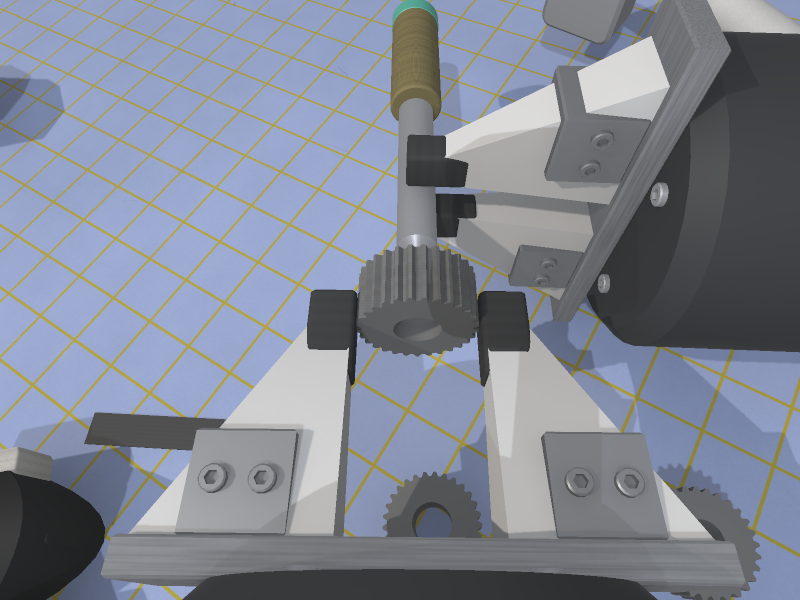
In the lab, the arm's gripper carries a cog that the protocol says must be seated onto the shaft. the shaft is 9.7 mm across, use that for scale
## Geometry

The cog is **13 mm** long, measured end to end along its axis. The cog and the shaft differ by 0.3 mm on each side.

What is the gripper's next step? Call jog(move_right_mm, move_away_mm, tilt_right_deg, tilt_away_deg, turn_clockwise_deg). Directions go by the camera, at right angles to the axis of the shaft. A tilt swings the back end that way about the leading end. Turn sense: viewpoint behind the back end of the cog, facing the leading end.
jog(0.0, 2.4, 0, 0, 0)

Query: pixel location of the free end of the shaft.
[416, 254]

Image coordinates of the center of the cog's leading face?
[417, 279]

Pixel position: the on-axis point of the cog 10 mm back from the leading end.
[417, 318]

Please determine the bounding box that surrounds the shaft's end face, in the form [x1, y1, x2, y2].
[404, 246, 429, 261]

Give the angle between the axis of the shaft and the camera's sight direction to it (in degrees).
53

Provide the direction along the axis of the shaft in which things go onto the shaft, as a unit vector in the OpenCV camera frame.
[0.01, -0.85, 0.52]

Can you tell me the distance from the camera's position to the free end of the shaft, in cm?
12.2 cm

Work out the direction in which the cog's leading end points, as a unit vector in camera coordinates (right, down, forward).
[0.01, -0.85, 0.52]

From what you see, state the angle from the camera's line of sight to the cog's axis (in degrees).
56

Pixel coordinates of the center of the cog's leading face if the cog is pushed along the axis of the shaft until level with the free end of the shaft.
[416, 247]

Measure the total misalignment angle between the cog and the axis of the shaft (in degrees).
0
